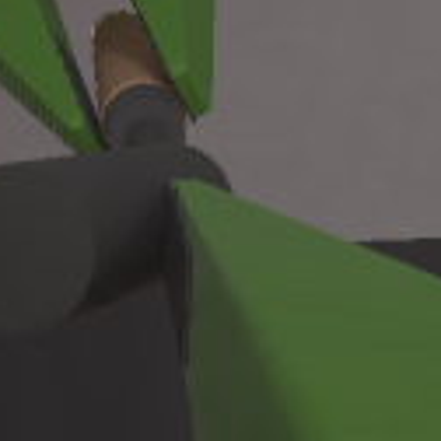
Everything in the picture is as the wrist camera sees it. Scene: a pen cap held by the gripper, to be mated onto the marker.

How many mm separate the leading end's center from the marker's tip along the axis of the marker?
Unclear when looking along the axis: roughly 24 to 47 mm. A look from the side would help.
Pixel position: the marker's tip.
(149, 147)
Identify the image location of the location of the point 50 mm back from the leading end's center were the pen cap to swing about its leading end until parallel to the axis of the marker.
(208, 339)
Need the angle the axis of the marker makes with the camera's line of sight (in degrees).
14.5 degrees
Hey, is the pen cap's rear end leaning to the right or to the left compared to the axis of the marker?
left
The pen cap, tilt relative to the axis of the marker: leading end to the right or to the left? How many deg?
right, 23.3 degrees
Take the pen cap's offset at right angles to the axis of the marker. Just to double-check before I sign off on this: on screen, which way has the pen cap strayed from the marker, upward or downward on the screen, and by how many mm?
Downward, 1.6 mm
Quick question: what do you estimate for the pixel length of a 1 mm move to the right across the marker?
6.1
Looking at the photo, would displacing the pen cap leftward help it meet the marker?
Yes
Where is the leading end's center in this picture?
(173, 207)
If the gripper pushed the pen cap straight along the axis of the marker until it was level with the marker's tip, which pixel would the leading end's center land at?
(160, 157)
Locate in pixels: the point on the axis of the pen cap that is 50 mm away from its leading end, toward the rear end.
(24, 246)
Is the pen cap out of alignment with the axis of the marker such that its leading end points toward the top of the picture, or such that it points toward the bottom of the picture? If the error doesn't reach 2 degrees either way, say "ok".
down
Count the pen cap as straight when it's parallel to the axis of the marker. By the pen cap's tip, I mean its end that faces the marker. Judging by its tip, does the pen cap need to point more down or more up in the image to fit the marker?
up
